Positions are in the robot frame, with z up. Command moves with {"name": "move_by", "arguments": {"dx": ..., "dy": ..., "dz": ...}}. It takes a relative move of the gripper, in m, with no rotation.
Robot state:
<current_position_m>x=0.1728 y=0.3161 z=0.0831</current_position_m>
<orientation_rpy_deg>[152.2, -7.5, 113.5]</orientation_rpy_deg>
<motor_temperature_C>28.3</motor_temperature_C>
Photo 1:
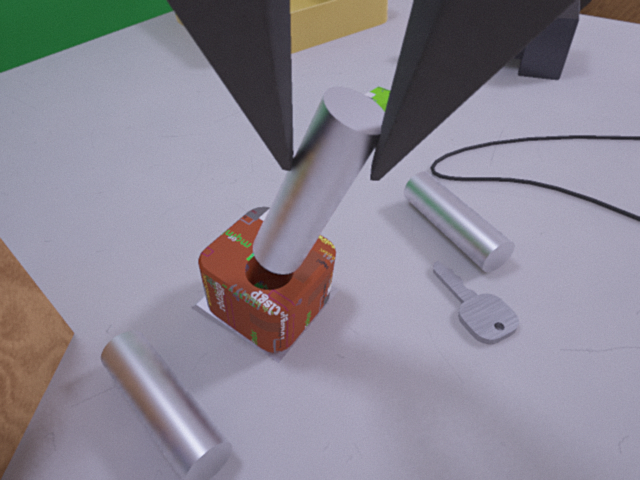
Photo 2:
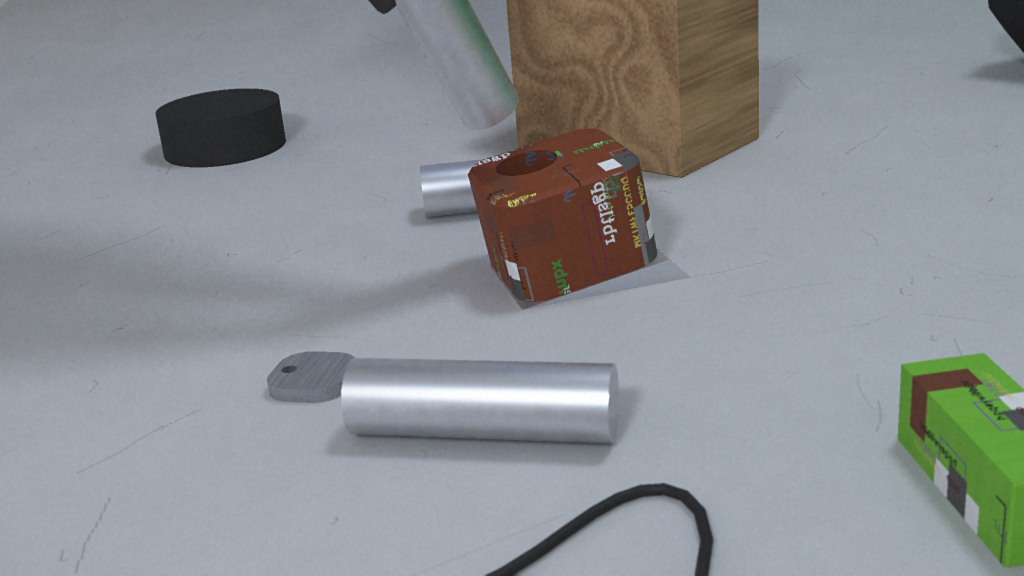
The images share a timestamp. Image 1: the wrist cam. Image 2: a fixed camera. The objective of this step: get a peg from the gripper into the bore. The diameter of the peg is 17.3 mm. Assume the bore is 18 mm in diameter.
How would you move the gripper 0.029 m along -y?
{"name": "move_by", "arguments": {"dx": 0.0000, "dy": -0.0290, "dz": 0.0000}}
